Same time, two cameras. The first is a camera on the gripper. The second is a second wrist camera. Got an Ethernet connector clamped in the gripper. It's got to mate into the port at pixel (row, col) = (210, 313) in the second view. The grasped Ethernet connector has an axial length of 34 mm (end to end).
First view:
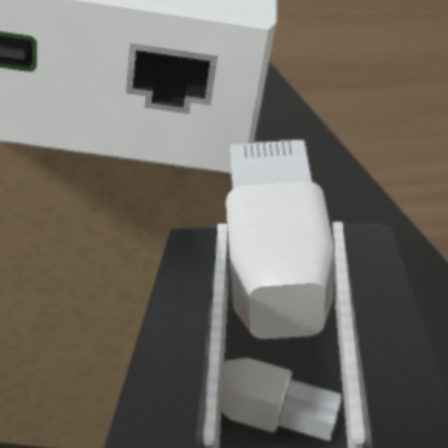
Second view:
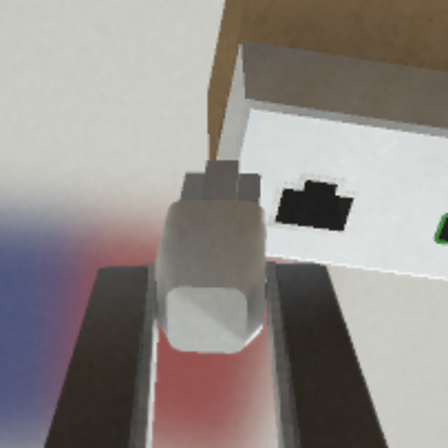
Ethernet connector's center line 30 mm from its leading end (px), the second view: (209, 302)
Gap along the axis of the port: 10 mm
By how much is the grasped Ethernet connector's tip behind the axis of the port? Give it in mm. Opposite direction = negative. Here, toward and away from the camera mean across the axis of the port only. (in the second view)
-12
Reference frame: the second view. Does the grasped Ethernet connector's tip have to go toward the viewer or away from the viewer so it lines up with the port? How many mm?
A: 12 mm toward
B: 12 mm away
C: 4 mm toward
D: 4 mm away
B
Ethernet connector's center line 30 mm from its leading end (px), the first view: (284, 290)
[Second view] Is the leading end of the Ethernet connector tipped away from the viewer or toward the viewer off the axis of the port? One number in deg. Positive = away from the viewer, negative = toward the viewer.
4.7
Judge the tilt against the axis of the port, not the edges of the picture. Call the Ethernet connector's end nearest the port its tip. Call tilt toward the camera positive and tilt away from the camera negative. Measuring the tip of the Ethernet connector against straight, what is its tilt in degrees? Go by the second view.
-4.7°
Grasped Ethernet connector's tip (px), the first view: (267, 158)
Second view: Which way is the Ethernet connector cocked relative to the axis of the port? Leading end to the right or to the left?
Right
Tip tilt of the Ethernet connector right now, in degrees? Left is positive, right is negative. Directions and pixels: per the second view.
-4.0°
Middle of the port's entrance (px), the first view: (171, 74)
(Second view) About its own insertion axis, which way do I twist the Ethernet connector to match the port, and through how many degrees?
Clockwise, through 10.6 degrees.
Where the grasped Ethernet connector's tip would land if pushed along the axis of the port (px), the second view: (222, 159)
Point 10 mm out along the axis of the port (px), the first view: (165, 104)
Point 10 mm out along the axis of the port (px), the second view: (319, 244)
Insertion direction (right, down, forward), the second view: [0.02, -0.60, 0.80]
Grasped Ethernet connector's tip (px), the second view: (223, 191)
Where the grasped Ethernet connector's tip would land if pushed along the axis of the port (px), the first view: (267, 127)
